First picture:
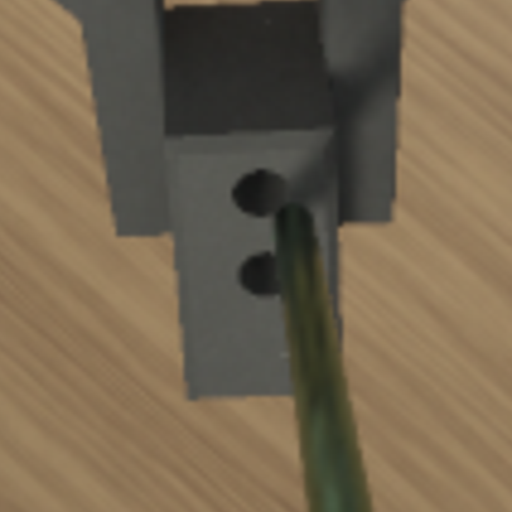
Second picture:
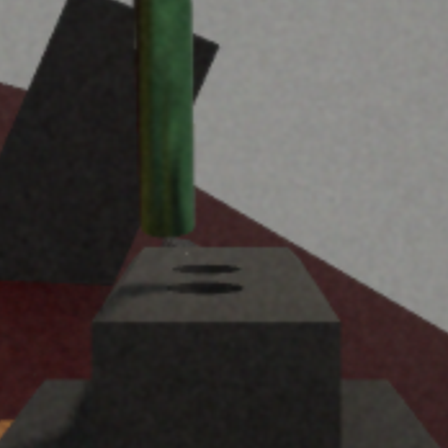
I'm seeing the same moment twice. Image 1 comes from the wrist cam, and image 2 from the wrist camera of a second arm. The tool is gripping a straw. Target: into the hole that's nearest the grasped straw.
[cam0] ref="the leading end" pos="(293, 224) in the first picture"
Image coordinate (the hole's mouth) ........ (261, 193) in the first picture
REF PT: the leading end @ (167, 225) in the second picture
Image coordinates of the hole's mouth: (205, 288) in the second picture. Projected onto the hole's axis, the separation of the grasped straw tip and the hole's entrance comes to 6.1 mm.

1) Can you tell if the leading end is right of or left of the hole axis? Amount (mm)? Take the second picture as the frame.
Left, 3.7 mm

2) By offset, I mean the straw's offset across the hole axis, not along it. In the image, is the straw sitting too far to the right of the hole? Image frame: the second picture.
No
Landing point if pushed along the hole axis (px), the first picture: (290, 192)
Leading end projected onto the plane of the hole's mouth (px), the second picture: (167, 287)
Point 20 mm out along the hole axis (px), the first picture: (270, 307)
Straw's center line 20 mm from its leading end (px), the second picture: (163, 28)
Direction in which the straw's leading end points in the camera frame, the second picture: [0.00, 0.94, 0.33]
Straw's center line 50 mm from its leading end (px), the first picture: (323, 407)

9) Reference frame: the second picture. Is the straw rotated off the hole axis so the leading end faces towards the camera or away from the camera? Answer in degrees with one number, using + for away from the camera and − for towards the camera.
22

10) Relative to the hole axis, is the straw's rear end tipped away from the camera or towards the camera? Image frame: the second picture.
Towards
